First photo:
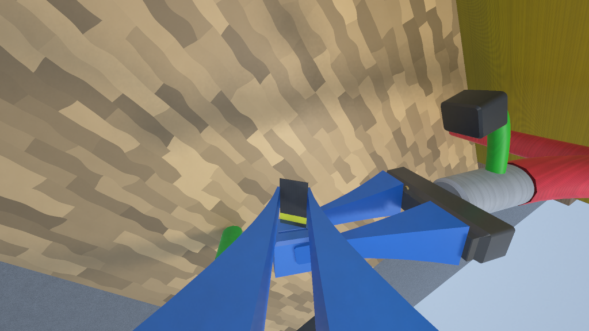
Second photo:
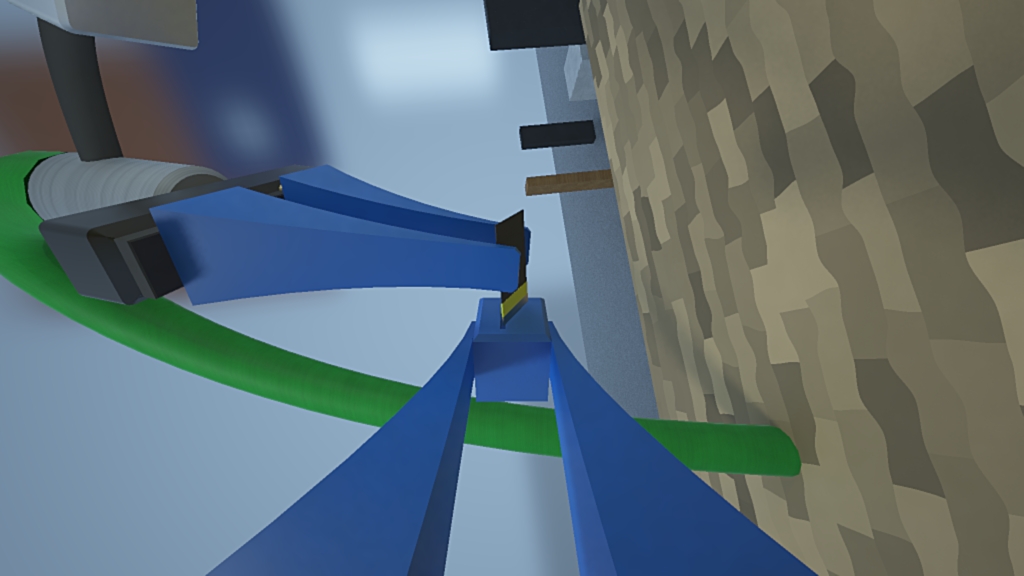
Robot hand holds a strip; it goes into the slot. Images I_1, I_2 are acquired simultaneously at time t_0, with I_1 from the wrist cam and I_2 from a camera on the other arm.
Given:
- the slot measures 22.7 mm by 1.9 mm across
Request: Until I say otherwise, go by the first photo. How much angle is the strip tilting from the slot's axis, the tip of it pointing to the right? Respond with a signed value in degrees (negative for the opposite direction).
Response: -1
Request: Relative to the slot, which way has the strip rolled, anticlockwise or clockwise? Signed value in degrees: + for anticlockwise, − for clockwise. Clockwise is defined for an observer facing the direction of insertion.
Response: -29
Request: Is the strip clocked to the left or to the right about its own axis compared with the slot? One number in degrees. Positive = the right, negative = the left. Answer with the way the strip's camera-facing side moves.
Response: -29
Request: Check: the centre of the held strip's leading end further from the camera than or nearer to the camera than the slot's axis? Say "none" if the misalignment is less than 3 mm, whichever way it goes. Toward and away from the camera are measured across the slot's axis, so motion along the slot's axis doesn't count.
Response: Further
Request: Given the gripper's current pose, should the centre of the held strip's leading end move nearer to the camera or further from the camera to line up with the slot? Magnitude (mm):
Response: 5.4 mm nearer
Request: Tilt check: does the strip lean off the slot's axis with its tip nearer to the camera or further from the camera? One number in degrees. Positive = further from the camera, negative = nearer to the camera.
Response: 3
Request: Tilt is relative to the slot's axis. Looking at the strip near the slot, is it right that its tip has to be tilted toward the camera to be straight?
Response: Yes
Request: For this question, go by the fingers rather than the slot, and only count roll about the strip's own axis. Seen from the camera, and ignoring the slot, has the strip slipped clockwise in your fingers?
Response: Yes
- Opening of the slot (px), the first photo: [293, 230]
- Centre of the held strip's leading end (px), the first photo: [292, 225]
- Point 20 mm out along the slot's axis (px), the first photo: [293, 208]
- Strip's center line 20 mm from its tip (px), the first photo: [293, 204]
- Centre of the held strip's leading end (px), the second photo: [516, 312]
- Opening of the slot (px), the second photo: [503, 313]
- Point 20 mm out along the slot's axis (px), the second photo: [503, 270]
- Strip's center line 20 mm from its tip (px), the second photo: [513, 269]
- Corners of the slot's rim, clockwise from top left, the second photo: [502, 300], [506, 300], [505, 328], [500, 328]
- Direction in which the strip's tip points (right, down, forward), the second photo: [0.06, 0.89, 0.46]
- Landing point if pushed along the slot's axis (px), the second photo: [516, 314]
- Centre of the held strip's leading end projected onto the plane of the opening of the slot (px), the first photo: [292, 226]
